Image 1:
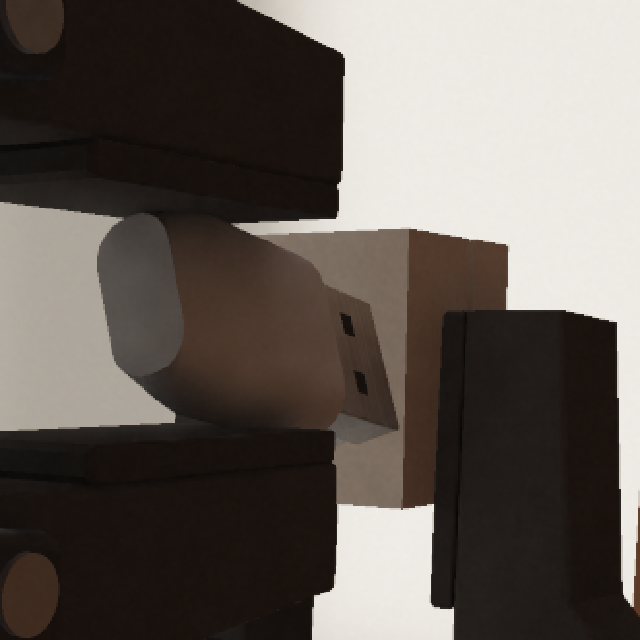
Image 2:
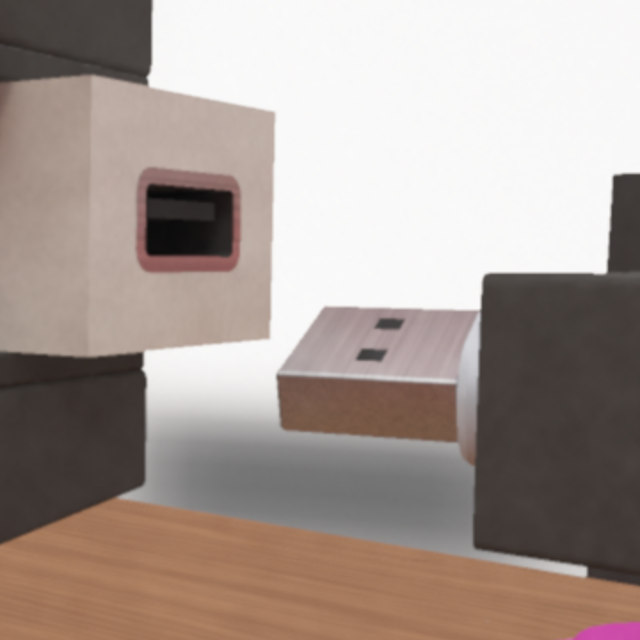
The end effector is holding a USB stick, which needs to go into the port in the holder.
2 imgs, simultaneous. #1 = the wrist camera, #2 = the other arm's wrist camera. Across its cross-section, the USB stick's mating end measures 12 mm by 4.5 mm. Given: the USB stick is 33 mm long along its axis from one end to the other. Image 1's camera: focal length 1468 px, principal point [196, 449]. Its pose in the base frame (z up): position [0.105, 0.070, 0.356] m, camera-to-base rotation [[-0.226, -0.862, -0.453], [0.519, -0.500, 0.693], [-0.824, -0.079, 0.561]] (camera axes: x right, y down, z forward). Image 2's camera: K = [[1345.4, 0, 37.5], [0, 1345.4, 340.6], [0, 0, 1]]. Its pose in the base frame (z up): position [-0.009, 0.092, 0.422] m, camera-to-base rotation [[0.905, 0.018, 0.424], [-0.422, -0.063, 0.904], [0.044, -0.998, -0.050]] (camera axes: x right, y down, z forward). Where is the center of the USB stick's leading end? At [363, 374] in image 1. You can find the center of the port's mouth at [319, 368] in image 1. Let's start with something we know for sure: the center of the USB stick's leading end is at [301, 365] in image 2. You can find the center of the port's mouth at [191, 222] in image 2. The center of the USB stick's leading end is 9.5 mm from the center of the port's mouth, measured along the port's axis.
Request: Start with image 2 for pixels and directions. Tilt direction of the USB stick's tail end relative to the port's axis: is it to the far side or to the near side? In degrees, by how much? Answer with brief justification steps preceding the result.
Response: If it were straight, the USB stick would be seen about 64° from end-on
It's seen about 74° from end-on
Its tail end leans 74 - 64 = 10° to the far side, so its tip points to the near side
Answer: 10° to the far side

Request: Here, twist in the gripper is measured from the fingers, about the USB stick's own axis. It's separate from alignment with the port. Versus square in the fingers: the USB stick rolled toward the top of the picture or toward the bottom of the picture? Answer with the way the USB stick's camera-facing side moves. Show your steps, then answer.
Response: Across its tip, its midline runs from [299, 336] to [304, 393]
Square in the fingers, that would run from [302, 333] to [301, 396]
So it's rolled about 21° toward the bottom of the picture
Answer: down

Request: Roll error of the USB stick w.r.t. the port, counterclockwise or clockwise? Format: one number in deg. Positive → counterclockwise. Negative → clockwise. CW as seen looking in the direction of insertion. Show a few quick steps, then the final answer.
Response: Across its tip, its midline runs from [299, 336] to [304, 393]
Matched to the port, that would run from [302, 333] to [301, 396]
So it's rolled about 21° counterclockwise
Answer: 21
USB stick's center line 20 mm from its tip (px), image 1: [239, 330]
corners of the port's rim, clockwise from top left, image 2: [145, 182], [233, 190], [232, 257], [144, 256]
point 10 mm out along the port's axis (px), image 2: [313, 221]
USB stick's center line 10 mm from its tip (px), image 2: [446, 372]
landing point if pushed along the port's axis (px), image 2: [186, 357]
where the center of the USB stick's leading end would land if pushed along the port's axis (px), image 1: [413, 373]

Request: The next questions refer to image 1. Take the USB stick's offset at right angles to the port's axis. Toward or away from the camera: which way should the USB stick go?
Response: Away from the camera

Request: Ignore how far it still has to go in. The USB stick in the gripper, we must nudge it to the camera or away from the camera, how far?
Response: Away from the camera, 10.2 mm.

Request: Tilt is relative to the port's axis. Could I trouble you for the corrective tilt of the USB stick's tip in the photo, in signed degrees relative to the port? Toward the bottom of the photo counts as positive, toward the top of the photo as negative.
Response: -10°

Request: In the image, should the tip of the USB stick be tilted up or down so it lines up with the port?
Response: up
